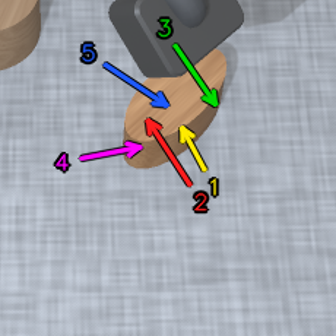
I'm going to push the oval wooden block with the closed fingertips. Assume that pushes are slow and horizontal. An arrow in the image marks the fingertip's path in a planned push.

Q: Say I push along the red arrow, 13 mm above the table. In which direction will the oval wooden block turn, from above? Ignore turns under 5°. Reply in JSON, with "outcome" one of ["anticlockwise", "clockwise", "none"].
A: {"outcome": "clockwise"}
